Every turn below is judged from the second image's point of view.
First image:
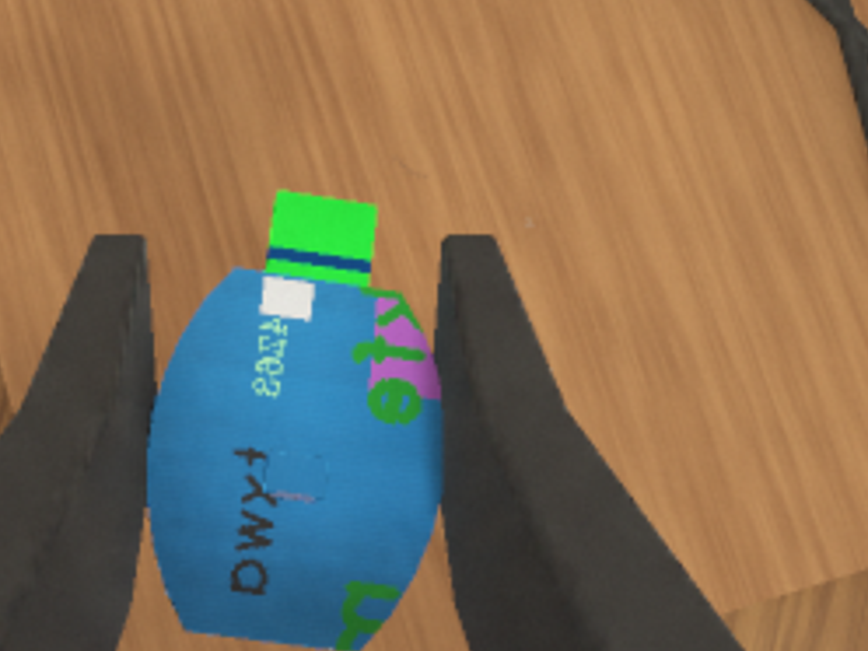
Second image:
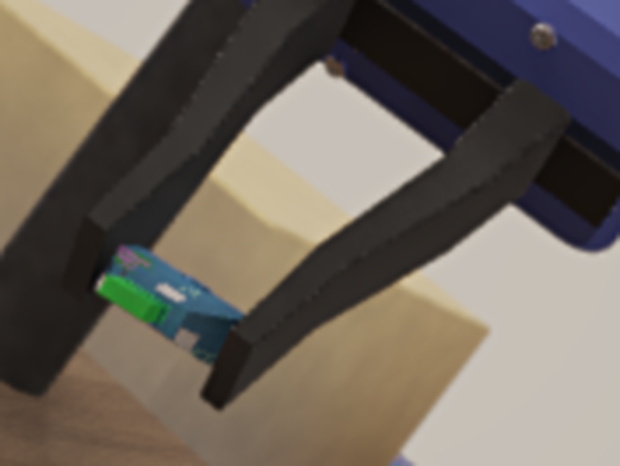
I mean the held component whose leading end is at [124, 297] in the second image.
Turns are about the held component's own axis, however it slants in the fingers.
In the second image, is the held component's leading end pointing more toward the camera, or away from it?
Toward

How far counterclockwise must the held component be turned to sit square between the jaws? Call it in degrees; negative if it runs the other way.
-6
